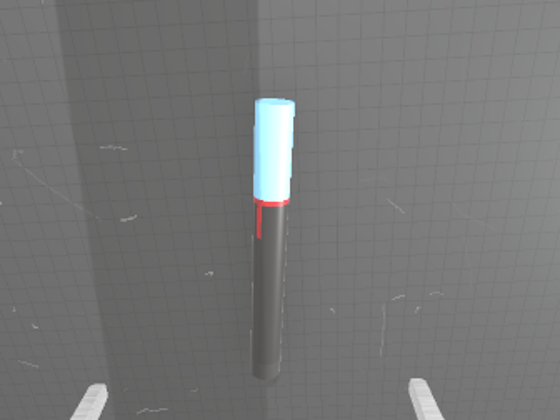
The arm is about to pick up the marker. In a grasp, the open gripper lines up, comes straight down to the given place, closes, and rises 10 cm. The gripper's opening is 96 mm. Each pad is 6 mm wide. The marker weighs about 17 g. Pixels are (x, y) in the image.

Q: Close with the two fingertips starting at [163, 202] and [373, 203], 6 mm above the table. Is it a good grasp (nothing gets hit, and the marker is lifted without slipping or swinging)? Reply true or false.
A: true
